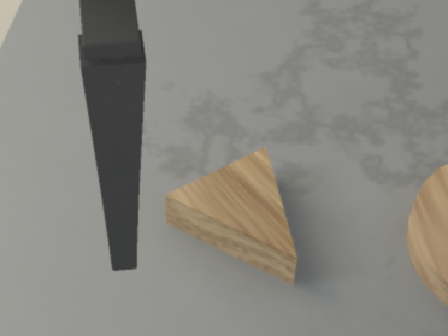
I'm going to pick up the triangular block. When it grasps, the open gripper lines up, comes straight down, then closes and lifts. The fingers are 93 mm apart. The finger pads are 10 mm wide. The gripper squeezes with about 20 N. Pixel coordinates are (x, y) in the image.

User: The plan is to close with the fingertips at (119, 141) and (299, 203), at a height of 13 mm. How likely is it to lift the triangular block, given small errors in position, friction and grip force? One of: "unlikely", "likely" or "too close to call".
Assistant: too close to call
